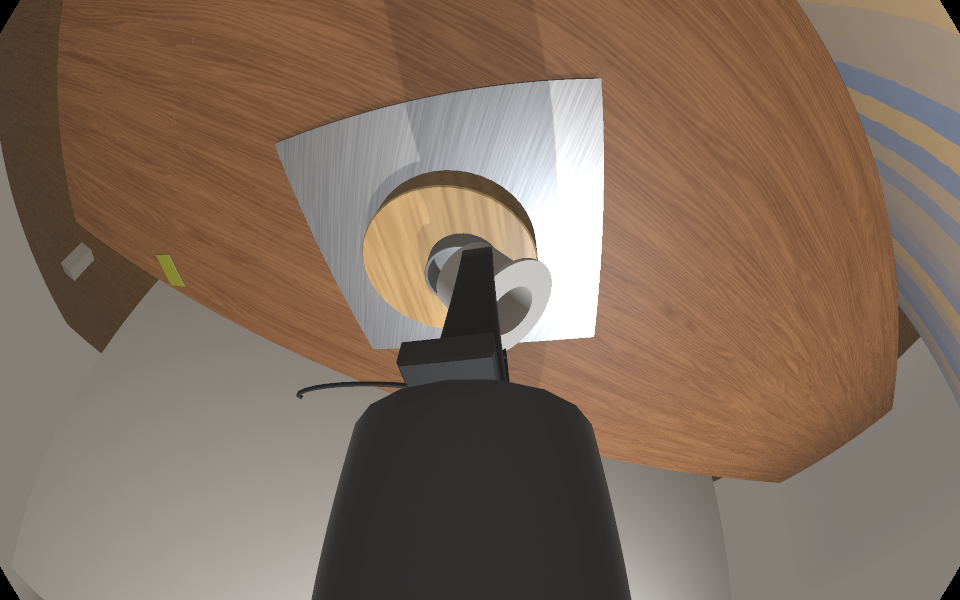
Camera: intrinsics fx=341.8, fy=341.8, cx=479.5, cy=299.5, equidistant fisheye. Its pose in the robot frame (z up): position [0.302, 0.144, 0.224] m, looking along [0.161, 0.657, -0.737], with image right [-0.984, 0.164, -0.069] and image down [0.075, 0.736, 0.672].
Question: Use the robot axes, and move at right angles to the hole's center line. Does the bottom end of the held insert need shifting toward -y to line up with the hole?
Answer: No
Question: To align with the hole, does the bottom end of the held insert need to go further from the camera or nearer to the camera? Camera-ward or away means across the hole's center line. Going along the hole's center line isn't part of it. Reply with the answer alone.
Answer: Further
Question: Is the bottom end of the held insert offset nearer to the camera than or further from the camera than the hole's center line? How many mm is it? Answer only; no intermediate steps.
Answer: 14 mm nearer
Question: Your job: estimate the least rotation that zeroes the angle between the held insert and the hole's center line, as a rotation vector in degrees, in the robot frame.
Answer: [5, 40, 0]
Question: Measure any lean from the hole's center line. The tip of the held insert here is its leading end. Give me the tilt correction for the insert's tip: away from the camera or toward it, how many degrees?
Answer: Toward the camera, 9°
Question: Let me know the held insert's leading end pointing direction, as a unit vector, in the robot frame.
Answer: [0.64, -0.08, -0.77]
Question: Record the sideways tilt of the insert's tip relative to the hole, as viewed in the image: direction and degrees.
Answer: Left, 39°
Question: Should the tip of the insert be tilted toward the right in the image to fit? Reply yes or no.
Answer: yes
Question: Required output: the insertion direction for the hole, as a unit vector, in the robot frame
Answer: [0.00, 0.00, -1.00]
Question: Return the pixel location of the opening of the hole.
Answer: [461, 278]
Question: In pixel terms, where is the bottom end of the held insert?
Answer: [469, 276]
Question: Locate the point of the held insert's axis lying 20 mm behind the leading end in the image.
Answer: [493, 296]
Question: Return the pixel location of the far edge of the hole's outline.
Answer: [458, 303]
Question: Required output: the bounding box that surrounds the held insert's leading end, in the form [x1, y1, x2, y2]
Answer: [436, 242, 498, 308]
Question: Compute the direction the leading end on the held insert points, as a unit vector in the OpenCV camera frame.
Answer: [-0.59, -0.52, 0.62]
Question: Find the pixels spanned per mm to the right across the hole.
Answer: 1.7
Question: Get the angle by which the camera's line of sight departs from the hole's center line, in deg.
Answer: 39
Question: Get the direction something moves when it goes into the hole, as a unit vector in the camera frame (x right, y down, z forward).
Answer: [0.07, -0.67, 0.74]
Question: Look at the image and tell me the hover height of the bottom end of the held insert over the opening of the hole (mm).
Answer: 15
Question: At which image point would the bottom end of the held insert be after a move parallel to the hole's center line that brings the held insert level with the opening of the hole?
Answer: [471, 259]
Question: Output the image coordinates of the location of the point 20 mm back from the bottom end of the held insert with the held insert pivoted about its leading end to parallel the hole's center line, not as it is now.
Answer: [465, 303]
